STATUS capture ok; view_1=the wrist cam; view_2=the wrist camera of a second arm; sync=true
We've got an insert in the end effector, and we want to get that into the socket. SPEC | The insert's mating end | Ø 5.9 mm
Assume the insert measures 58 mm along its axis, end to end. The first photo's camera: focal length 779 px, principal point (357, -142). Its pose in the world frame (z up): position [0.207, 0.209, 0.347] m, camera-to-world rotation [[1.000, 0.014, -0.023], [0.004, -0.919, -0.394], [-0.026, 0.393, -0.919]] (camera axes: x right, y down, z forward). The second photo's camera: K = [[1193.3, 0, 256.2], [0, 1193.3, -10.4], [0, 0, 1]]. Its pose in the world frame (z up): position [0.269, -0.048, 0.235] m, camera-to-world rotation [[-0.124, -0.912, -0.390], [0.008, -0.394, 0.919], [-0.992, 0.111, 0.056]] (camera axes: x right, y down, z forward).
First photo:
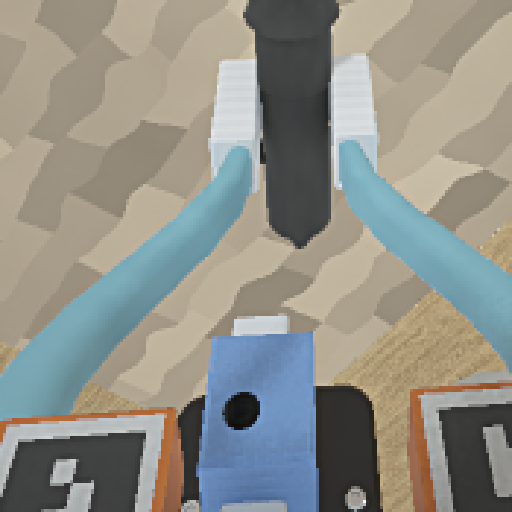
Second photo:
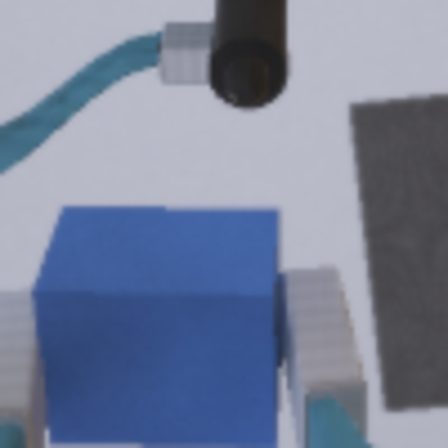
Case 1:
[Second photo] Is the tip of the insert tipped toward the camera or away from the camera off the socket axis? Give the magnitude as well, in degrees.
1° toward
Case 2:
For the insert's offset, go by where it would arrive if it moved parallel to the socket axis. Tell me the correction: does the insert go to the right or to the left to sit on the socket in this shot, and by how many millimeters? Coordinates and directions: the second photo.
To the left, 7.6 millimeters
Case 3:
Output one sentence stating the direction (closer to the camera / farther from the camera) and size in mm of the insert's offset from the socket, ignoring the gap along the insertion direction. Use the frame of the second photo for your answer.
The insert is 12.6 mm closer to the camera.
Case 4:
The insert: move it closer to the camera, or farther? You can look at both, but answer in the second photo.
Farther
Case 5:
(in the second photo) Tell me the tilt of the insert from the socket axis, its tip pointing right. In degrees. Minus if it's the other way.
2
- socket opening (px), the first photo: (242, 410)
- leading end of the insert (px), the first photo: (300, 242)
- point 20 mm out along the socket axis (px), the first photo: (236, 328)
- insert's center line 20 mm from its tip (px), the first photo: (297, 154)
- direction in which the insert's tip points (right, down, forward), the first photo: [0.00, 0.92, 0.39]
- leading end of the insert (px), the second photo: (246, 97)
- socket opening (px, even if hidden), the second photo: (148, 296)
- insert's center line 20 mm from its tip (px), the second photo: (249, 32)
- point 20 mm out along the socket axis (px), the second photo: (169, 199)
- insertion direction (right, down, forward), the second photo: [-0.05, 0.40, -0.92]
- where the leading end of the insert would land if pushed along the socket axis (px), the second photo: (231, 217)
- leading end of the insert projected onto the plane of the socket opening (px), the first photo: (303, 353)
